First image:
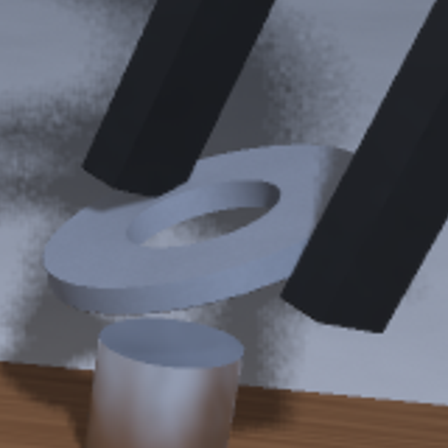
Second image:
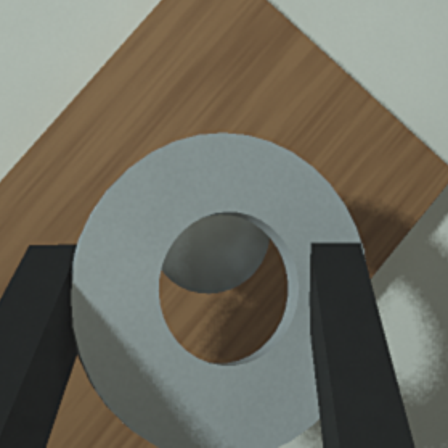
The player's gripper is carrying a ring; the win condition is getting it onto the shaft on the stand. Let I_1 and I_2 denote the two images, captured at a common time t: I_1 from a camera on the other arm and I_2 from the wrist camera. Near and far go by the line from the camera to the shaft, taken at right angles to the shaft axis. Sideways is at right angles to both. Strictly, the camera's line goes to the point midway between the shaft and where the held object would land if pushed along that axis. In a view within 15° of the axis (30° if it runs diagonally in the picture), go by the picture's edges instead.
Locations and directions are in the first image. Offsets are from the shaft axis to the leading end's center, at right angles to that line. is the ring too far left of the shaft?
no
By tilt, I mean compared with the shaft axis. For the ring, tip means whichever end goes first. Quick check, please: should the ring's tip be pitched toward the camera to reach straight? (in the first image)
Yes
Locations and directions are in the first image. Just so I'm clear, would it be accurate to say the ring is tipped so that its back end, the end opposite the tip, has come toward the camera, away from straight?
Yes
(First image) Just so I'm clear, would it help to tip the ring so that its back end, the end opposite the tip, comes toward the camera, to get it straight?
No
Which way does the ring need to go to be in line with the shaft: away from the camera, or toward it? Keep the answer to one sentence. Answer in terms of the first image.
It needs to go toward the camera.
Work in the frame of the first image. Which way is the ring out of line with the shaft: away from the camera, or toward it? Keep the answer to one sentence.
It is out of line away from the camera.
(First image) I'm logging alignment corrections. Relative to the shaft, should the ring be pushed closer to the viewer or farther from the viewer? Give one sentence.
It should be pushed closer to the viewer.
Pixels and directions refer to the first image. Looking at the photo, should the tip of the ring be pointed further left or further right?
It should be pointed further left.
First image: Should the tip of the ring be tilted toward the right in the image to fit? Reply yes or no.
no
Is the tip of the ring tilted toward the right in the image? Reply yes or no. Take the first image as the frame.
yes
